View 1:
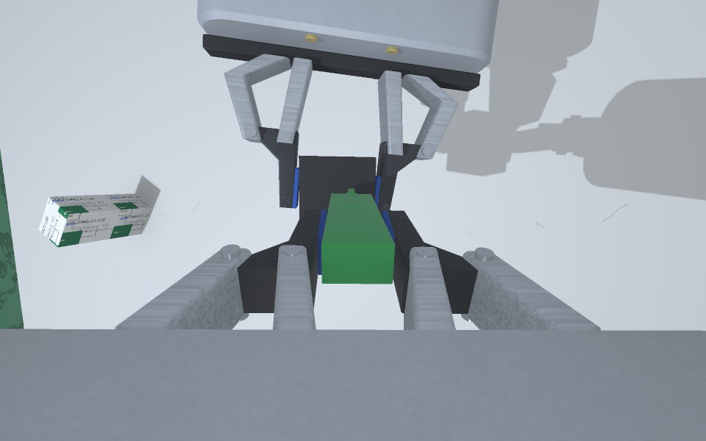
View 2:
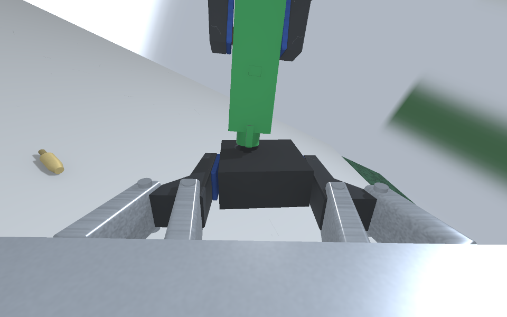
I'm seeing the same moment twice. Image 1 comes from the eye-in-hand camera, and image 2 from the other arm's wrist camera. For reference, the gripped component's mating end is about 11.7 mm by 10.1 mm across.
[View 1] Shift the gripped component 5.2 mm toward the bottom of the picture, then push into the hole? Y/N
No. Swing the gripped component's rear end 5 degrees to the right and 6 degrees toward the top of the picture, pivoting on its tip. Then make that move, and guide it straight in.
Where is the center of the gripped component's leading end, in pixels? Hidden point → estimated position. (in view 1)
(350, 202)
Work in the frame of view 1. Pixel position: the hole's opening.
(350, 212)
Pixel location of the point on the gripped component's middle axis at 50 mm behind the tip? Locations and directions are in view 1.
(354, 238)
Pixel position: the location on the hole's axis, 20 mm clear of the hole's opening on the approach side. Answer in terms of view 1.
(355, 219)
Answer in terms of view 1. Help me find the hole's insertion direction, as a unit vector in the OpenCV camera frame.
[-0.11, -0.17, 0.98]
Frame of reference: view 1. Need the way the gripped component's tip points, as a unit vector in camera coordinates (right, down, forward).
[-0.03, -0.28, 0.96]
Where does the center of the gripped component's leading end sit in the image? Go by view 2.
(247, 144)
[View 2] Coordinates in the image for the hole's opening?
(246, 146)
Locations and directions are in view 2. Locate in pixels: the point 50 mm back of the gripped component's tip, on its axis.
(258, 15)
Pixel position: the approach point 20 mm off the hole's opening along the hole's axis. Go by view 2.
(246, 103)
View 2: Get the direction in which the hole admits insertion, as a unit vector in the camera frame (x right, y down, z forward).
[-0.02, 0.92, 0.39]
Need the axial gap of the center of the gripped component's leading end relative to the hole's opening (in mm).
3.2 mm
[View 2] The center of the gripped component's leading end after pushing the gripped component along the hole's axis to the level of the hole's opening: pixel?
(247, 151)
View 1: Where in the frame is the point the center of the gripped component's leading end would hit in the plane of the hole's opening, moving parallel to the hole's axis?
(350, 201)
